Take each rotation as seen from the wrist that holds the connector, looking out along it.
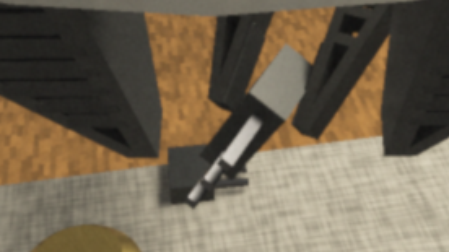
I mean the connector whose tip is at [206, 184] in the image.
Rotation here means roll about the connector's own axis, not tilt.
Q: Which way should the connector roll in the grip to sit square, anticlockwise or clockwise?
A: clockwise
